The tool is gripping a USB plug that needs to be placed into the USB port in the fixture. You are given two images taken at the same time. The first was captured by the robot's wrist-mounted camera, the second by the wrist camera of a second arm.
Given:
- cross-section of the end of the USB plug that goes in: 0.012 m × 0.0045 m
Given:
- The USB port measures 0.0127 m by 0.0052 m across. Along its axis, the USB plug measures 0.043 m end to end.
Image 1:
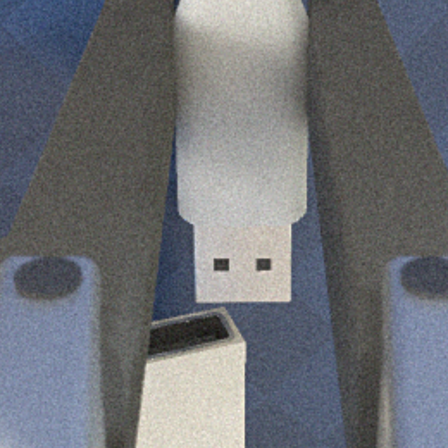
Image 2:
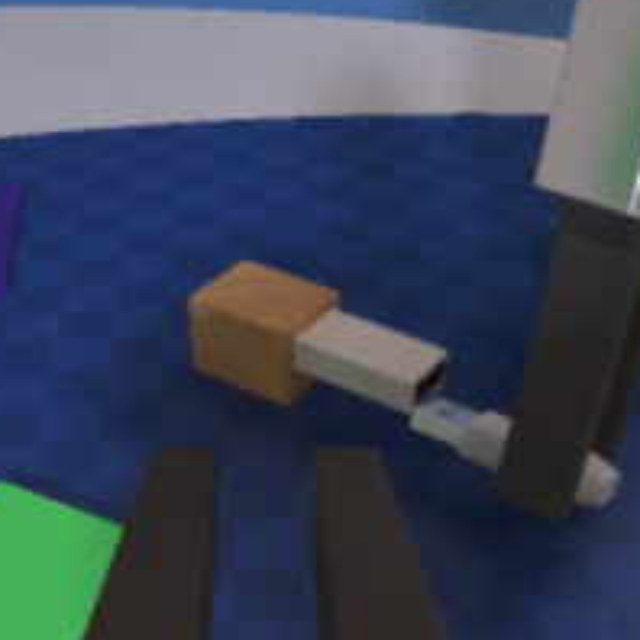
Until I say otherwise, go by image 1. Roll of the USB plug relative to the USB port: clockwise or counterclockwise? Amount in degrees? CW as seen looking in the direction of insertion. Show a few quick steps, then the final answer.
Across its leading end, its midline runs from (195, 293) to (290, 293)
Matched to the USB port, that would run from (198, 302) to (286, 283)
So it's rolled about 20° clockwise
So: 20° clockwise
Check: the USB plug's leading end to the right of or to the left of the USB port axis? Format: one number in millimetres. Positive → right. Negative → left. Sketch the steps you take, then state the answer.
Leading end at (242, 293), USB port at (176, 336)
Gap along the axis ≈ 4.0 mm
Pushed straight in, it lands at (242, 319)
Its miss has a component of 66.5 px right
Scale that way ≈ 7.86 px/mm
Offset = 66.5 / 7.86 = 8.5 mm
So: 8.5
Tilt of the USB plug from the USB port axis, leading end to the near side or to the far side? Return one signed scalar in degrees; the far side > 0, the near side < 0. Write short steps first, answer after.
Leading end at (242, 293)
30 mm back along its center line: (241, 77)
If it were straight, that would be at (243, 78)
The difference has a component of 0.9 px to the far side
At about 3.49 px/mm, that's 0.9 / 3.49 = 0.3 mm
Its back end leans asin(0.3 / 30) = 1° that way, so its leading end points to the near side
So: -1
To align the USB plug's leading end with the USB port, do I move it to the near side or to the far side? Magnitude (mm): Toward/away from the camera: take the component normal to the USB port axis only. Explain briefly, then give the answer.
Image 1: leading end at (242, 293), USB port at (176, 336)
Image 2: leading end at (424, 411), USB port at (429, 382)
Let g be the gap along the axis, d the offset away from image 1's camera, and s the offset to the right in image 1
s ≈ 8.5 mm
In image 1 it looks 5.0 mm out along the axis: 0.8 g + 0.59 d - 0.02 s = 5.0
In image 2 it looks 6.1 mm across the axis (down is positive): 0.94 d + 0.35 s = 6.1
Solving: g = 4.0 mm, d = 3.3 mm
So: 3.3 mm to the near side
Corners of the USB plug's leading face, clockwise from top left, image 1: (196, 283), (289, 283), (290, 303), (195, 303)
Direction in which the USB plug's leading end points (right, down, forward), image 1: [0.01, 0.92, 0.39]
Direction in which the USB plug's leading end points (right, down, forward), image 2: [-0.81, -0.39, 0.44]
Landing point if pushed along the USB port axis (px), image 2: (408, 405)
